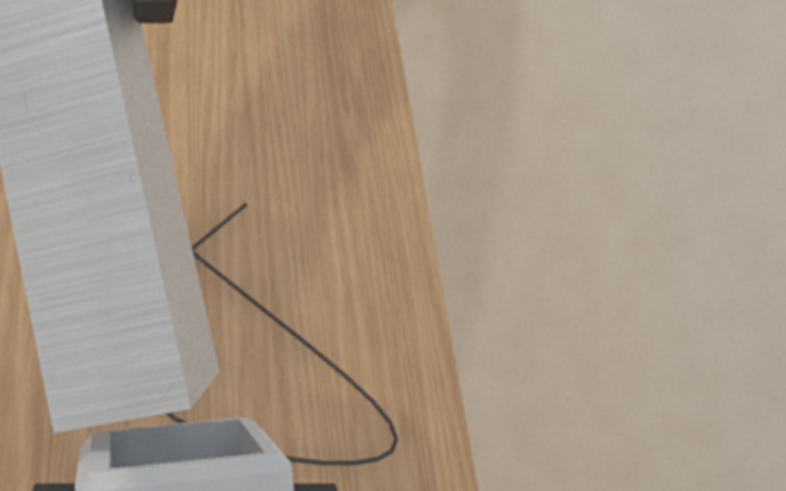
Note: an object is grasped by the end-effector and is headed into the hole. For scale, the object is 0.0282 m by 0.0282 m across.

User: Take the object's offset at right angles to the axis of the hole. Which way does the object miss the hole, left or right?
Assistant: left
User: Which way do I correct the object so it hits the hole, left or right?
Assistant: right
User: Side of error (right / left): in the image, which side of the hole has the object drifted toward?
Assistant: Left
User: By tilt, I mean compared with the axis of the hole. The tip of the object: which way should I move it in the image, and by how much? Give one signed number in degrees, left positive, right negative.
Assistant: 9°
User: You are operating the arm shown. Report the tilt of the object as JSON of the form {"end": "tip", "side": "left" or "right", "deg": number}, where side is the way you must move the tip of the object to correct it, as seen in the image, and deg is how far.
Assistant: {"end": "tip", "side": "left", "deg": 9}
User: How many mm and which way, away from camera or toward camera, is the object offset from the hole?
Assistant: 6.3 mm away from the camera.
